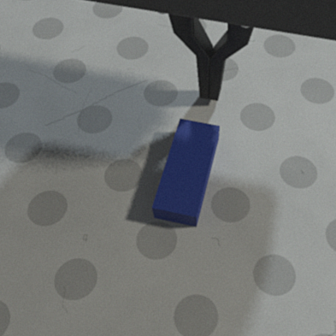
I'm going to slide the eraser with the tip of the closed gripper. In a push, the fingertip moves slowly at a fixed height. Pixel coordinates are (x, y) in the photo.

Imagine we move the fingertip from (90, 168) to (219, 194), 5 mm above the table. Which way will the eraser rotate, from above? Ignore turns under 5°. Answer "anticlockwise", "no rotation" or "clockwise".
anticlockwise

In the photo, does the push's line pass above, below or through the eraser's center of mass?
Below it

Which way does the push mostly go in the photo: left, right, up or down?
right
